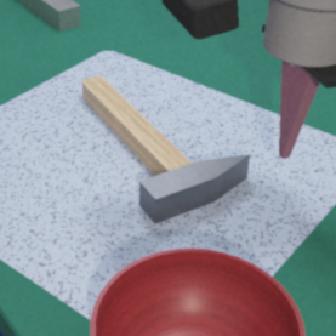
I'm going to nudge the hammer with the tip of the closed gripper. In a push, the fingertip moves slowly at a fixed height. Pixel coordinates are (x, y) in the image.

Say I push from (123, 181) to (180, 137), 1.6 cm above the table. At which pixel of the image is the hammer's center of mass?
(182, 180)

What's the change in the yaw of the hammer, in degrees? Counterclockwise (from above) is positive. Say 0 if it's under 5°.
-33
